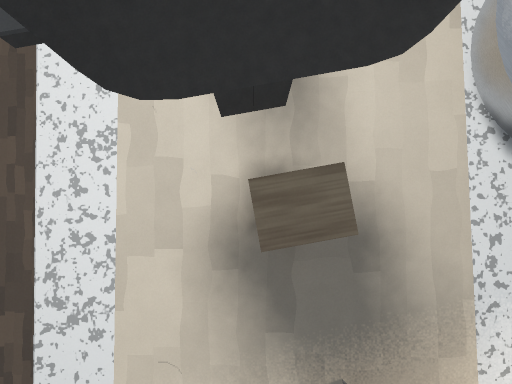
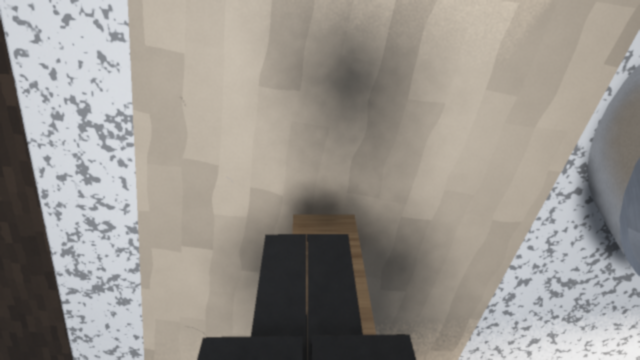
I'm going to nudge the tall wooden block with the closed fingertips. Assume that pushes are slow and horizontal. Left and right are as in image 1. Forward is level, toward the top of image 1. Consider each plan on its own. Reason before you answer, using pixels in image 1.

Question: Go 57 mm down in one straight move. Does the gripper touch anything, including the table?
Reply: Path of the gripper's tip: (251, 98) to (252, 129)
Height above the table: 73 mm to 16 mm
Nothing is in the way.
Answer: No

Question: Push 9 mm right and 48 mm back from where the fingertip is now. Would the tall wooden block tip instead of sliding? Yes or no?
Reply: Center of mass: (289, 209)
Path: (251, 98) to (271, 208)
The push is 73 mm up, and the edge of the base is 14 mm past the center of mass.
Tipping takes table friction over about 0.2, and most tables have more.
Answer: Yes

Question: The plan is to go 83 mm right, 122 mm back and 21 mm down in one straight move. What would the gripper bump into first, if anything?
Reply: Path of the gripper's tip: (251, 98) to (428, 367)
Height above the table: 73 mm to 52 mm
After 34 mm, a finger hits the tall wooden block at (306, 170).
Answer: The tall wooden block
